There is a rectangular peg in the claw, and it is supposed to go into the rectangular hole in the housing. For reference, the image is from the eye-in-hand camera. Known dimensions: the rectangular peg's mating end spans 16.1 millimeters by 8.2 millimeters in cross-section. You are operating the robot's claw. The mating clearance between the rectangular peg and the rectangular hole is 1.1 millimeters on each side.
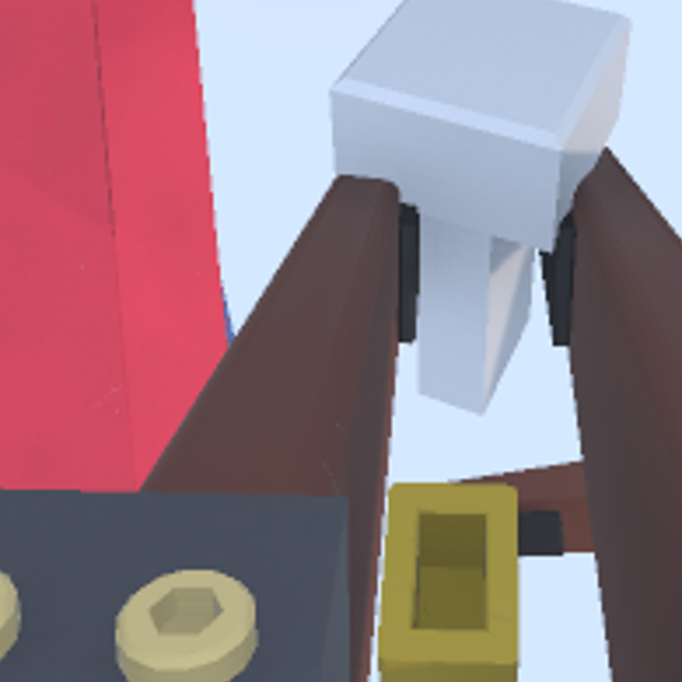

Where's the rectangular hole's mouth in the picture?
(450, 567)
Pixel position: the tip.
(475, 355)
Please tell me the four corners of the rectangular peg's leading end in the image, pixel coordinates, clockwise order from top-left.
(468, 299), (529, 319), (482, 416), (417, 393)
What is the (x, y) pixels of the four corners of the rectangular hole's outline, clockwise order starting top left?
(419, 510), (485, 513), (485, 628), (413, 625)
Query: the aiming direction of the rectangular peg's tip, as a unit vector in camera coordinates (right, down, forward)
[-0.01, 0.78, 0.63]
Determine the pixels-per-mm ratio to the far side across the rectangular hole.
6.2
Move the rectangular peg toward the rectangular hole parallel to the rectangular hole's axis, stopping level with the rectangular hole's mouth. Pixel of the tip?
(467, 566)
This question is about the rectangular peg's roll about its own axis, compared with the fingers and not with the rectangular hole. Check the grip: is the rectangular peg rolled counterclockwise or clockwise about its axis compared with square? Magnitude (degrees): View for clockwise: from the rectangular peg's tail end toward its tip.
21.7 deg clockwise
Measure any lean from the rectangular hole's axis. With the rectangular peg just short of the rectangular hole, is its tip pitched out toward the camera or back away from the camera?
Out toward the camera
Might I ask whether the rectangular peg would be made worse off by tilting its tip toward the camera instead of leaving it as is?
Yes
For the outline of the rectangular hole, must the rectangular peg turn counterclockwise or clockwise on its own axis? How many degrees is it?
21.0 deg counterclockwise
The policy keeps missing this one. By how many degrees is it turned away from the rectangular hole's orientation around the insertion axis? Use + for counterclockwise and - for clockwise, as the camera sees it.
-21.0°
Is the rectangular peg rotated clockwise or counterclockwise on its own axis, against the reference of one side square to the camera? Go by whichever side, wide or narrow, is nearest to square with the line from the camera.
Clockwise
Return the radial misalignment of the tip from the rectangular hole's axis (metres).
0.0025
